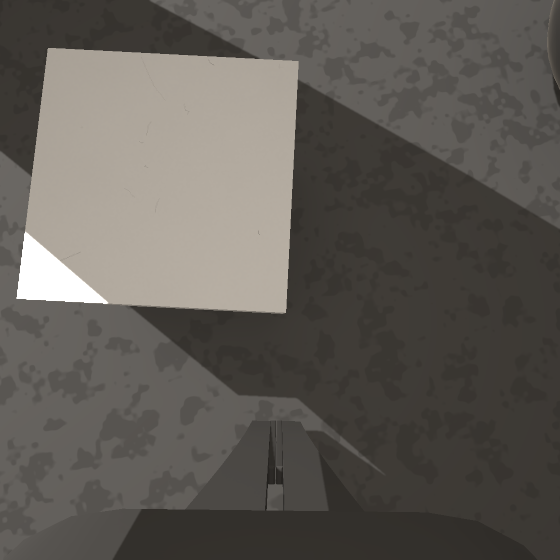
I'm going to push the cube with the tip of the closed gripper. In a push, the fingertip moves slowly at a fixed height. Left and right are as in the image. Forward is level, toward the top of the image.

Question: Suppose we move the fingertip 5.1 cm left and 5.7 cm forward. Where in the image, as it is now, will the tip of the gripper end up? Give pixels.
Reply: (144, 274)

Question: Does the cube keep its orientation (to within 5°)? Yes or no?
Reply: No
